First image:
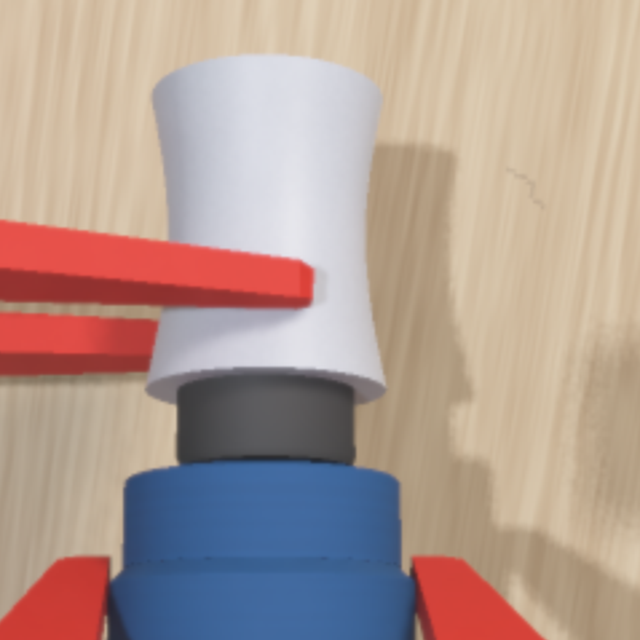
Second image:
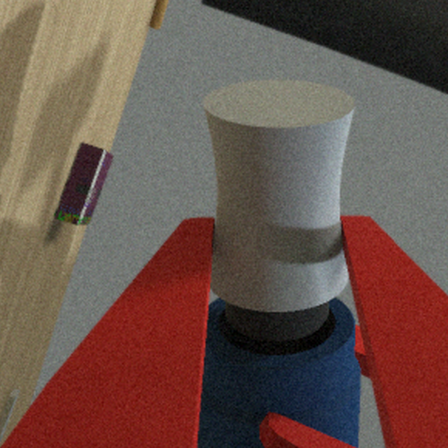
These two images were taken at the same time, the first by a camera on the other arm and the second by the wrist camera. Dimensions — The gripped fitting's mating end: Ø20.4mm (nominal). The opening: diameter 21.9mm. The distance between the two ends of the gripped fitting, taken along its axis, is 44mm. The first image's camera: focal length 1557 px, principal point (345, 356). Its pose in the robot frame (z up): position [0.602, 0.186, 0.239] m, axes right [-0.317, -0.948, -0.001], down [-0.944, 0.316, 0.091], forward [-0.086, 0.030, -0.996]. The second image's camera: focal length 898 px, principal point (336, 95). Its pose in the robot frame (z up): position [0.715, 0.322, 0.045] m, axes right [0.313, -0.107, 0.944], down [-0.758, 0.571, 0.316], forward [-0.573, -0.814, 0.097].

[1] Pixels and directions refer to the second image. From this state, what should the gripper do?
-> It's lined up and straight, so slide it straight in.

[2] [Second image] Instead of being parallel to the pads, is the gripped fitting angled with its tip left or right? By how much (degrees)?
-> 0°
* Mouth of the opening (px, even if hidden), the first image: (262, 481)
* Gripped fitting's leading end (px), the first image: (265, 468)
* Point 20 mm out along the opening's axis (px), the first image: (263, 309)
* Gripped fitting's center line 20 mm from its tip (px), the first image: (266, 297)
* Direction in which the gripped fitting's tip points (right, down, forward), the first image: [0.01, 0.98, -0.22]
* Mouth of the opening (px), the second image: (277, 321)
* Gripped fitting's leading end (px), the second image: (277, 313)
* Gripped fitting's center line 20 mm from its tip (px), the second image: (278, 222)
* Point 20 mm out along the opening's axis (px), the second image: (278, 229)
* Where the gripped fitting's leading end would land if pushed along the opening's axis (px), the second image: (277, 320)
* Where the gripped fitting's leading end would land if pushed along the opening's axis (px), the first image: (265, 481)
